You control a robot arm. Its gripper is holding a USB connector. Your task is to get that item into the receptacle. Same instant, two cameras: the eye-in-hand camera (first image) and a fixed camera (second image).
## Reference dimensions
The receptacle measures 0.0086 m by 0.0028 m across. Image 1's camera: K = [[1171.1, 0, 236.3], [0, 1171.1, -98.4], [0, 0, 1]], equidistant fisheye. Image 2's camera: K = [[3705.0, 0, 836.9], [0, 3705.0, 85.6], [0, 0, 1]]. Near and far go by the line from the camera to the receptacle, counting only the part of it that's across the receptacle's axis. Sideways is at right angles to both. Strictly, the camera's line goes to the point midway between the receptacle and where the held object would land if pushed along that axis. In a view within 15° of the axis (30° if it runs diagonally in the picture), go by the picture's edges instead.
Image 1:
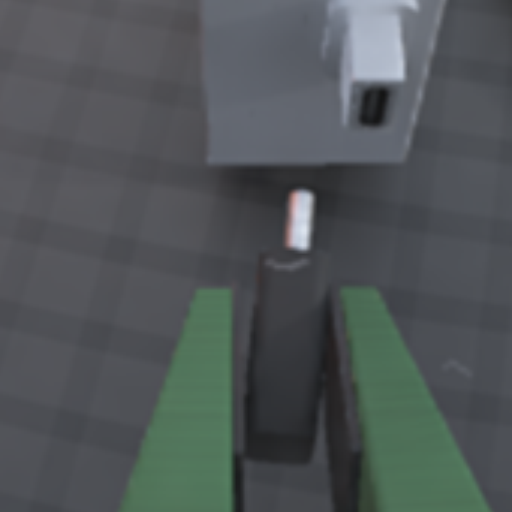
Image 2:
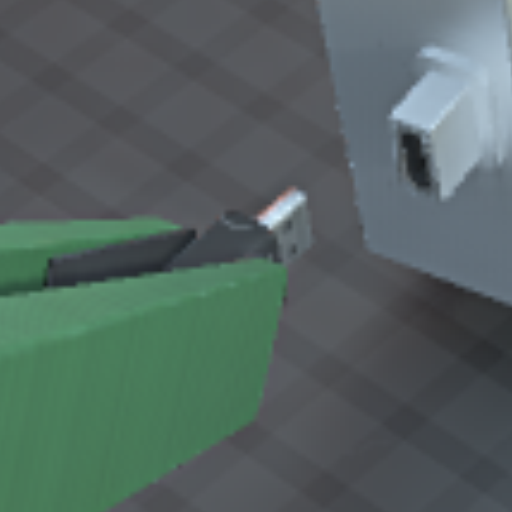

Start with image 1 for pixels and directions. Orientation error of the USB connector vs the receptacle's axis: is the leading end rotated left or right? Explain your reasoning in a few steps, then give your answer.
Leading end at [300, 209]
20 mm back along its center line: [283, 392]
If it were straight, that would be at [304, 396]
The difference has a component of 20.8 px left
At about 10.61 px/mm, that's 20.8 / 10.61 = 2.0 mm
Its rear end leans asin(2.0 / 20) = 6° that way, so its leading end points right
Answer: Right

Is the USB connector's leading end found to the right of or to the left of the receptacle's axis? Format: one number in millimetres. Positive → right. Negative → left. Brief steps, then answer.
Leading end at [300, 209], receptacle at [373, 107]
Gap along the axis ≈ 10.7 mm
Pushed straight in, it lands at [297, 118]
Its miss has a component of 76.5 px left
Scale that way ≈ 9.41 px/mm
Offset = 76.5 / 9.41 = 8.1 mm
Answer: -8.1

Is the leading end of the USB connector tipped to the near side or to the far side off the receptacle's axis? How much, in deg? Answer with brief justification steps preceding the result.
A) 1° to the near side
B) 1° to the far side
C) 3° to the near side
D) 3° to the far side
If it were straight, the USB connector would be seen about 65° from end-on
It's seen about 62° from end-on
Its rear end leans 65 - 62 = 3° to the near side, so its leading end points to the far side
Answer: D

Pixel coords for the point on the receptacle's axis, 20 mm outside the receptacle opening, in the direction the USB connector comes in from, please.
[385, 283]

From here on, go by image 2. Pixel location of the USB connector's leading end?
[302, 216]

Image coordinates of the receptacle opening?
[415, 160]

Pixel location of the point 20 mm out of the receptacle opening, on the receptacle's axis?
[310, 282]

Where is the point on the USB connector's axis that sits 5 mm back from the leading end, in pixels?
[271, 243]

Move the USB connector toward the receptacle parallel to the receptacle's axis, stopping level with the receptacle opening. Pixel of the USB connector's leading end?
[357, 152]
